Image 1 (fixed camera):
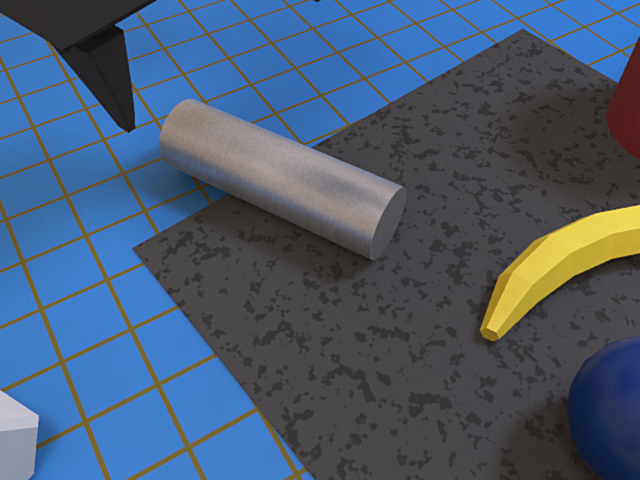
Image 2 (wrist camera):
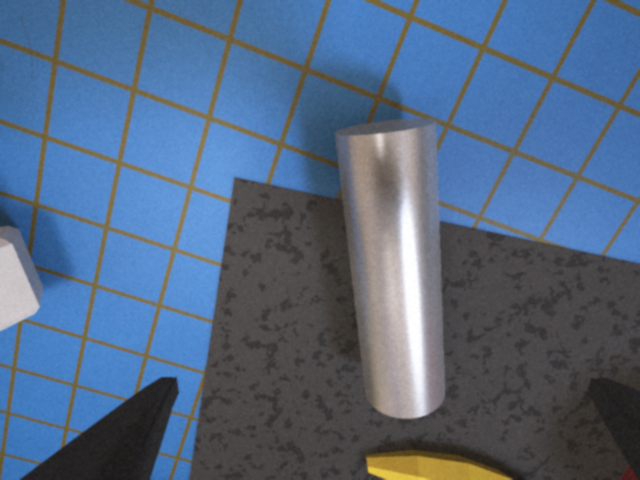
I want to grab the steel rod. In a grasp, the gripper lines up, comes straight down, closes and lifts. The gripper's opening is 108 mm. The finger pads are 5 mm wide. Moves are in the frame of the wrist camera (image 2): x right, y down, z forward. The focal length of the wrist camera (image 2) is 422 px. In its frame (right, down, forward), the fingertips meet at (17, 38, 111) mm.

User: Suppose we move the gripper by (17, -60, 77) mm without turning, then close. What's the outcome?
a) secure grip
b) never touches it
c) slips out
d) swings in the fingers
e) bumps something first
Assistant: d
